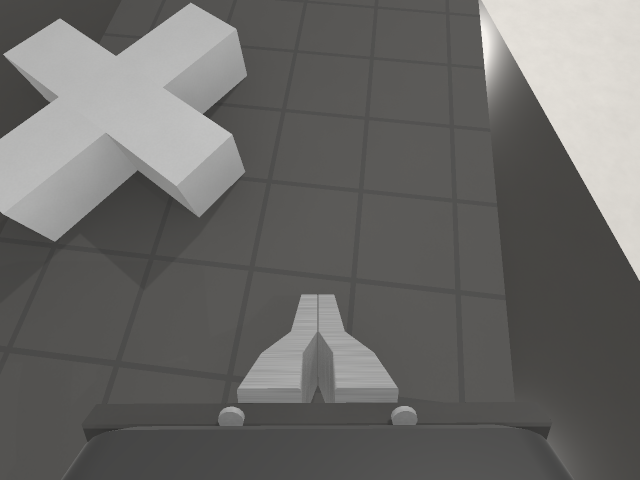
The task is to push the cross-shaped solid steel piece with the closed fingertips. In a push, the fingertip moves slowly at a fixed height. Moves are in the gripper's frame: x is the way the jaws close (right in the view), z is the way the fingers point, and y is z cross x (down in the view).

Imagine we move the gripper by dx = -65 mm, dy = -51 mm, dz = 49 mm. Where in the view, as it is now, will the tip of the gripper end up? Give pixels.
[162, 148]

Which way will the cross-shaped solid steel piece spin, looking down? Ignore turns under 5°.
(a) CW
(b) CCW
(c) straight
c

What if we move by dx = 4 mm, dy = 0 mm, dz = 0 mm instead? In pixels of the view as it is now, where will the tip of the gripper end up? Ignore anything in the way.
[329, 319]

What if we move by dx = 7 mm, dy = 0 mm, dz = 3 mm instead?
[337, 315]

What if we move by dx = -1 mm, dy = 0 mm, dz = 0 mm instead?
[314, 319]

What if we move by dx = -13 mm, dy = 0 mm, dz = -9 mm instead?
[277, 335]

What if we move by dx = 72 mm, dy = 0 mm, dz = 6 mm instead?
[520, 309]
